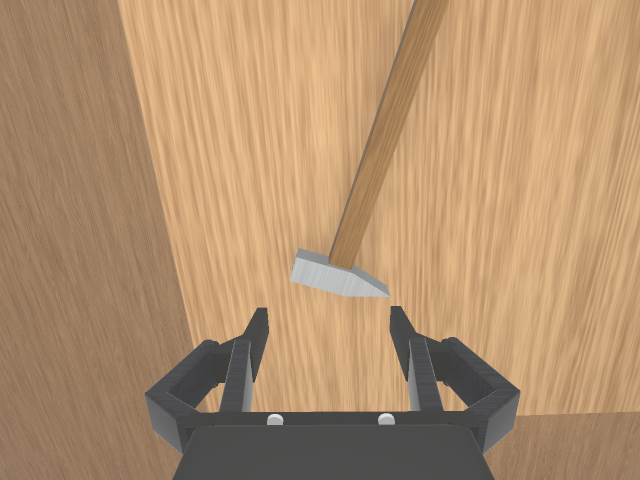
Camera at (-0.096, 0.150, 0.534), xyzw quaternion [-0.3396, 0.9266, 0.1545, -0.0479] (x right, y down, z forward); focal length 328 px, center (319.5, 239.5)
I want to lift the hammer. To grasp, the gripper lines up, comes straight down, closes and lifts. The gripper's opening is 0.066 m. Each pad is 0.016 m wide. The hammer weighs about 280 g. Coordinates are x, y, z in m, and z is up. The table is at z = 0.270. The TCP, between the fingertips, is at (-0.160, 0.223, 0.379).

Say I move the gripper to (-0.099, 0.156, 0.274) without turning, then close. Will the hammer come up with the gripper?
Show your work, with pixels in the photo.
Open fingertips: (279, 140) and (366, 138)
Their height above the table: 0.004 m
Way in: a finger hits the hammer at (376, 127).
Answer: No

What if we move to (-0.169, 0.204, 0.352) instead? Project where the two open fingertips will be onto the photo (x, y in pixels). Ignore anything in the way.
(305, 283) and (413, 282)

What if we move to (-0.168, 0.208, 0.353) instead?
(299, 287) and (407, 286)

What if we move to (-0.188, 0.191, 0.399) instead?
(346, 332) and (485, 330)

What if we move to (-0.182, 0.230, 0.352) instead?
(294, 322) and (397, 321)
